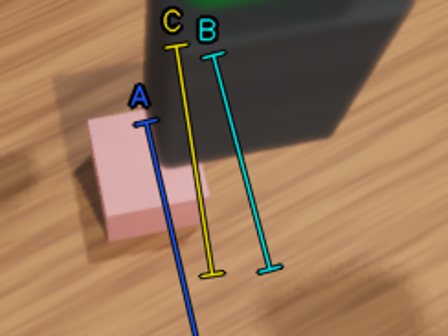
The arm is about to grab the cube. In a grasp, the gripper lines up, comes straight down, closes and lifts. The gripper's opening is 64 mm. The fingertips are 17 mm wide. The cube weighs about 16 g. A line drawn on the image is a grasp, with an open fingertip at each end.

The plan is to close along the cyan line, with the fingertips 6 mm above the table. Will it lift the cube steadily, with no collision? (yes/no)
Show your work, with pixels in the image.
Open fingertips: (213, 55) and (270, 269)
Way in: clear.
Between the pads: nothing. They close 6 mm to the side of it.
Answer: no
